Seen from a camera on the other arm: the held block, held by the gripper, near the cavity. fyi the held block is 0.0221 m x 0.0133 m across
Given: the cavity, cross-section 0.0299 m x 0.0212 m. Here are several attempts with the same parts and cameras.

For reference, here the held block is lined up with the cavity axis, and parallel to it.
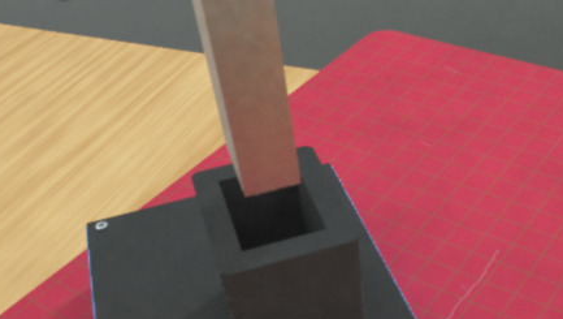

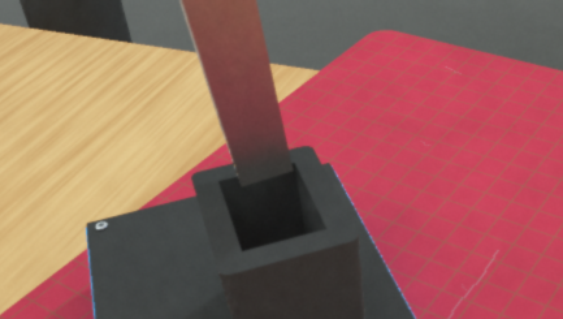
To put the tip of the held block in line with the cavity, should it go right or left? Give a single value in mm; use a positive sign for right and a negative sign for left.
1
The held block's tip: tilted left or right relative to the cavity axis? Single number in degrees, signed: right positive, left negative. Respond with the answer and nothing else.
3
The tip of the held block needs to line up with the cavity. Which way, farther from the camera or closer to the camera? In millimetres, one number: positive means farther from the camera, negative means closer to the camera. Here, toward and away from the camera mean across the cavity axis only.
-11
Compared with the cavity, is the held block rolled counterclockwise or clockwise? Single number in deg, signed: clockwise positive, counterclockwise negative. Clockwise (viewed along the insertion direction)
0
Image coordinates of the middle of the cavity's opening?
(270, 203)
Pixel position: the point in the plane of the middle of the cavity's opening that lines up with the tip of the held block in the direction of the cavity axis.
(262, 180)
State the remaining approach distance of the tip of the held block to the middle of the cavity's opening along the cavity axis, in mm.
9 mm

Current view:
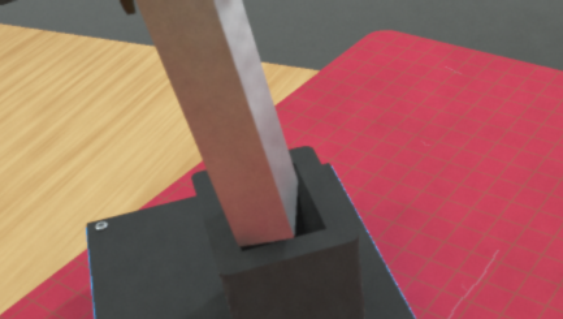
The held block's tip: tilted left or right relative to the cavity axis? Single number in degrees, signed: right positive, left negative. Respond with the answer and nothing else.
7
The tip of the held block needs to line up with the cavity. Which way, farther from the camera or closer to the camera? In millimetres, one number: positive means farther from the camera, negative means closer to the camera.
7
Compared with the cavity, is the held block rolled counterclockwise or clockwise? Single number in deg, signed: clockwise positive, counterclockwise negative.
17
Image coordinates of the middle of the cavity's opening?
(270, 203)
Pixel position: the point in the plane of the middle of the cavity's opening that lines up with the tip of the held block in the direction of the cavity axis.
(271, 221)
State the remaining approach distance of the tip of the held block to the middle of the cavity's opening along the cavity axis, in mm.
2 mm
